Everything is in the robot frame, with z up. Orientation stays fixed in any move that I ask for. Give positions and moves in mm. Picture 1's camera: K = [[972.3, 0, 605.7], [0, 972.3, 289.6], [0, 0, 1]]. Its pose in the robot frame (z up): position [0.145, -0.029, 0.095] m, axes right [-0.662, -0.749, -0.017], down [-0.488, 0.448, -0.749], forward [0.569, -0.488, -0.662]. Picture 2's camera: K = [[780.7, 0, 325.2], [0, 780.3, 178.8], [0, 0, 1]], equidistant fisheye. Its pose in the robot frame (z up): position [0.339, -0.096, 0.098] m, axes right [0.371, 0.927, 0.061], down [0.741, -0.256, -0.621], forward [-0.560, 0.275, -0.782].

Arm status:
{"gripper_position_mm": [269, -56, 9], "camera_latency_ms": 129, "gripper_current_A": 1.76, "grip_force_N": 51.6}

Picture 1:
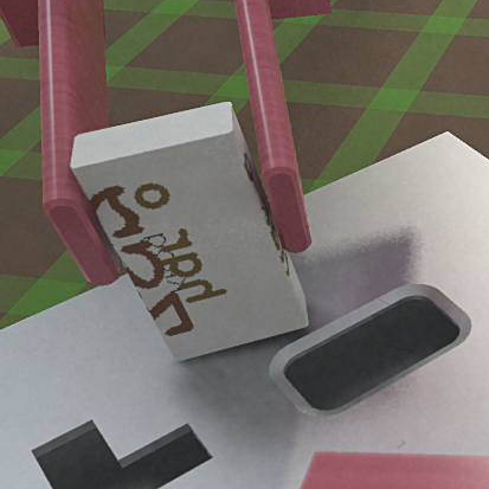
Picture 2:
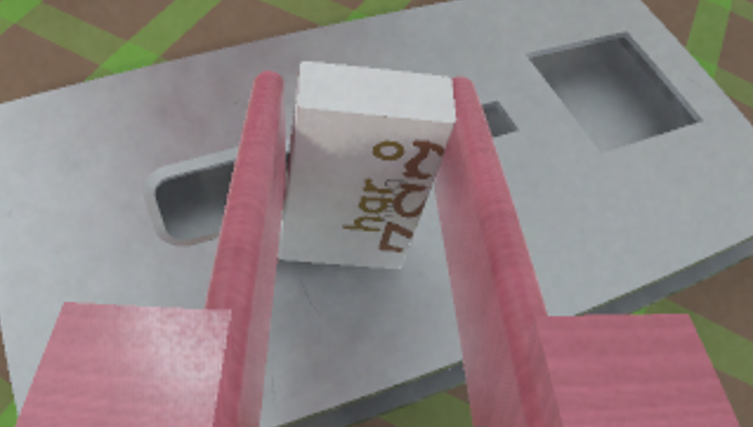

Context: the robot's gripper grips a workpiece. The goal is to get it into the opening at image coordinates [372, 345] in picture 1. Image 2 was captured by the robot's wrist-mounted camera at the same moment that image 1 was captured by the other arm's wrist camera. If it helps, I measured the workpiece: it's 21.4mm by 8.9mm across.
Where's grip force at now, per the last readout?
51.6 N

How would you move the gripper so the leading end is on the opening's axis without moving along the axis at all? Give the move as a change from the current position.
[-18, -14, 0]

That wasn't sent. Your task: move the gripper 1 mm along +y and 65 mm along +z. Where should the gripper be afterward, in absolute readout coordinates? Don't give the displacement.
[269, -55, 74]
